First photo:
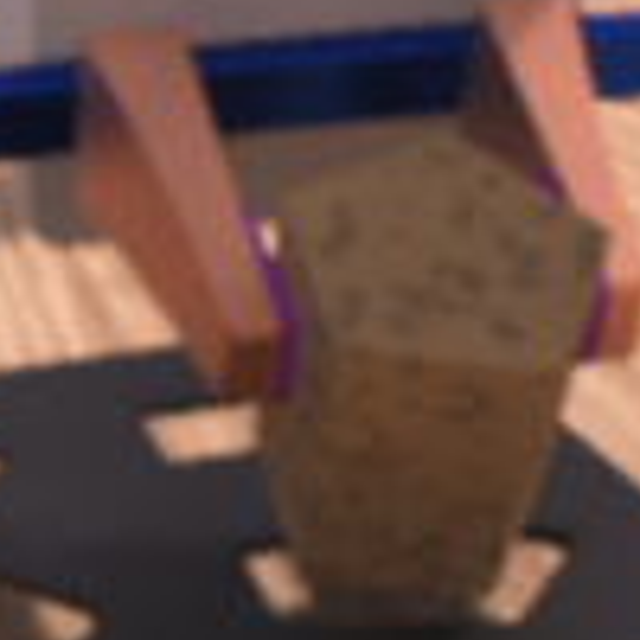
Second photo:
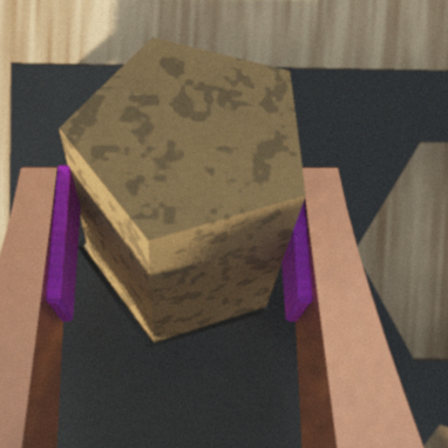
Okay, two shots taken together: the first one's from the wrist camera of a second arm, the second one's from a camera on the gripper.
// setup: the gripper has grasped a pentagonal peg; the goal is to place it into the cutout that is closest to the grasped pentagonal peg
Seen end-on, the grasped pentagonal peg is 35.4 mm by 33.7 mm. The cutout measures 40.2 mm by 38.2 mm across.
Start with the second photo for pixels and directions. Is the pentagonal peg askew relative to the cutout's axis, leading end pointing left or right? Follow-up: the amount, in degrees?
left, 1°
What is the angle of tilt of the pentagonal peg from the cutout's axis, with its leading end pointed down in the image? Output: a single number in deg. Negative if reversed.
+33
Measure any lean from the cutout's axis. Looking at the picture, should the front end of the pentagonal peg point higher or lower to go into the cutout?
higher
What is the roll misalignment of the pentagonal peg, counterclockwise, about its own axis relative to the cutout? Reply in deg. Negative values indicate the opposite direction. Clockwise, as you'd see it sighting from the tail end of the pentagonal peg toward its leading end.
+1
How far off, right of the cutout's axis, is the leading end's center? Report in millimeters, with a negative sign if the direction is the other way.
+0.2
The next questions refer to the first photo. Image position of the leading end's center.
(399, 486)
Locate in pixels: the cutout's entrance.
(404, 561)
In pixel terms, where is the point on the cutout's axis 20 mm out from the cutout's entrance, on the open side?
(397, 402)
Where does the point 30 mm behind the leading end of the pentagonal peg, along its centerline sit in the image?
(434, 315)
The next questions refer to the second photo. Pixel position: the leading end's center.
(184, 253)
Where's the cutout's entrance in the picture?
(183, 248)
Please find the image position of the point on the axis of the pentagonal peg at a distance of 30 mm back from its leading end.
(189, 168)
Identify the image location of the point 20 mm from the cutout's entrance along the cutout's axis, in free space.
(184, 260)
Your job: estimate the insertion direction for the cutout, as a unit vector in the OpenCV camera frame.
[-0.01, -0.03, 1.00]
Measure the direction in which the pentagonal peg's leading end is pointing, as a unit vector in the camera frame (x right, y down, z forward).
[-0.01, 0.52, 0.85]
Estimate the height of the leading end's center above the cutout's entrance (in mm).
9.7 mm
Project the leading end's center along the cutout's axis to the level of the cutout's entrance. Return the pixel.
(184, 247)
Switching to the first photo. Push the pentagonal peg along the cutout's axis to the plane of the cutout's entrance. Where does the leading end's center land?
(403, 562)
